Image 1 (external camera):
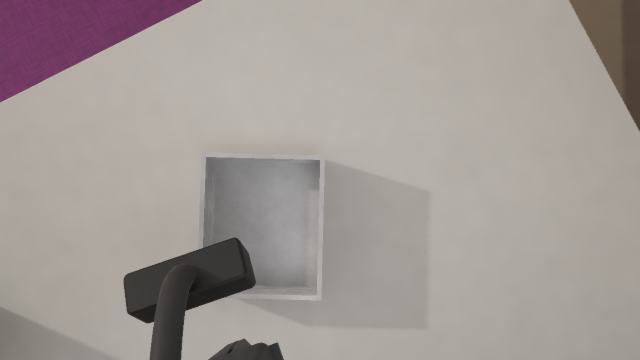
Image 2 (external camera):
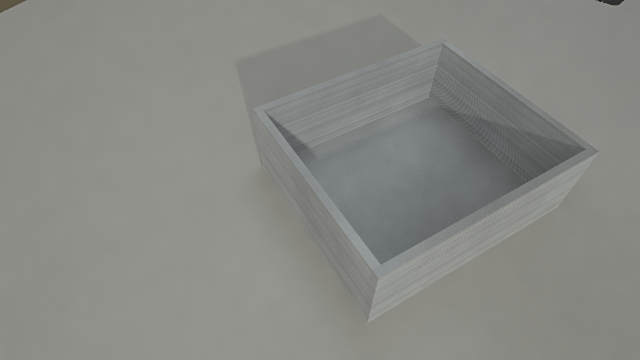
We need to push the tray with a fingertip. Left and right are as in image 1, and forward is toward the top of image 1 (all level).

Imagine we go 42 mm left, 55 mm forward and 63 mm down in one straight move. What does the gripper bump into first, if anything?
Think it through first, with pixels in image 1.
Path of the gripper's tip: (237, 344) to (202, 260)
Height above the table: 88 mm to 25 mm
After 70 mm, a finger hits the tray at (201, 279).
Answer: The tray
